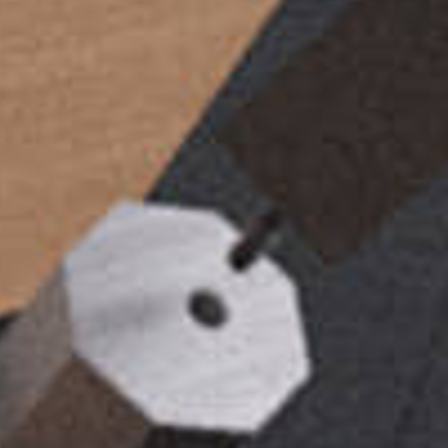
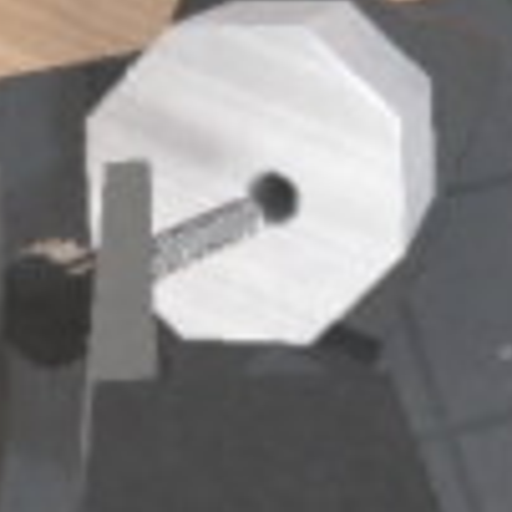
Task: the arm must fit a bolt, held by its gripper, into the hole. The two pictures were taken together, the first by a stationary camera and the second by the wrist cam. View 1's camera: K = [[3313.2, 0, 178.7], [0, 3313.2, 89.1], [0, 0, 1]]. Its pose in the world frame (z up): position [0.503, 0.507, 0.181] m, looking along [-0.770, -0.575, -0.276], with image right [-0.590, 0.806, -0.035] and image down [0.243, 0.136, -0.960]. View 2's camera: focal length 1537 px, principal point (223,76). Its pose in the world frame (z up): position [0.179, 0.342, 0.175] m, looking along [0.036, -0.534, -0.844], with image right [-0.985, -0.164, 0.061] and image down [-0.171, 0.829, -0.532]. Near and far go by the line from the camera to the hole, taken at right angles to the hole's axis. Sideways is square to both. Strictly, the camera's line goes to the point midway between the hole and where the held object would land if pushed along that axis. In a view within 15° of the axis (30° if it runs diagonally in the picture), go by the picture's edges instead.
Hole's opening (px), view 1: (208,308)
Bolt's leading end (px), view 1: (239,261)
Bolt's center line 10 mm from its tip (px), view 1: (260,233)
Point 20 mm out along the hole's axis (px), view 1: (275,226)
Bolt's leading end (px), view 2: (246,216)
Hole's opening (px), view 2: (270,200)
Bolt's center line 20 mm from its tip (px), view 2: (128,270)
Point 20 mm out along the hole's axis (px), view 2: (223,248)
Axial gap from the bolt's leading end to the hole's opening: 11 mm
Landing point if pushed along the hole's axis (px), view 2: (269,192)
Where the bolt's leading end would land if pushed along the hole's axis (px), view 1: (203,304)
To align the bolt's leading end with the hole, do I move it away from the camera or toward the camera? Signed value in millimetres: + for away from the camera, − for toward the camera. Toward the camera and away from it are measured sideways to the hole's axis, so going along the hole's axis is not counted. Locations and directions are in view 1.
0
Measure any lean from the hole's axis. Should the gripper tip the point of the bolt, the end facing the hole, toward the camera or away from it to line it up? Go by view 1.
Toward the camera
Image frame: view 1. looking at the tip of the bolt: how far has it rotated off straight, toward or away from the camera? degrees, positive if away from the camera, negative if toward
+17°
